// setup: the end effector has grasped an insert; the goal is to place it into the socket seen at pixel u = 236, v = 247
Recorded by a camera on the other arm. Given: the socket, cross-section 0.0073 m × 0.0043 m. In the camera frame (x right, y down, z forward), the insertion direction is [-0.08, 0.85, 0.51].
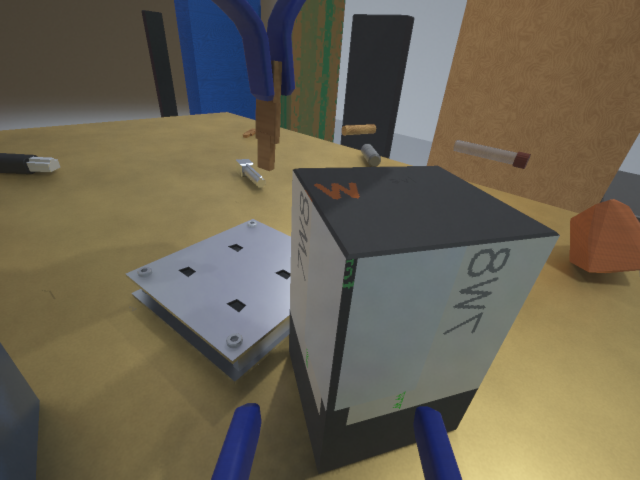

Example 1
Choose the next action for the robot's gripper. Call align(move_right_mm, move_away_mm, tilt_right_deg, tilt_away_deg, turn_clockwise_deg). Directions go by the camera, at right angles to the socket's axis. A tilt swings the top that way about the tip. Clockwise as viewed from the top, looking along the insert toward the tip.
align(-14.9, 16.1, -3, -2, 0)
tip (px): [266, 168]
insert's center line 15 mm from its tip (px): [267, 129]
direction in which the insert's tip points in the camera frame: [-0.12, 0.88, 0.47]
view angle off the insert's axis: 74 degrees
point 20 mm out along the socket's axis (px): [233, 211]
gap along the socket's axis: 46 mm
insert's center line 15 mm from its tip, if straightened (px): [265, 129]
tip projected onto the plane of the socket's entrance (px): [268, 263]
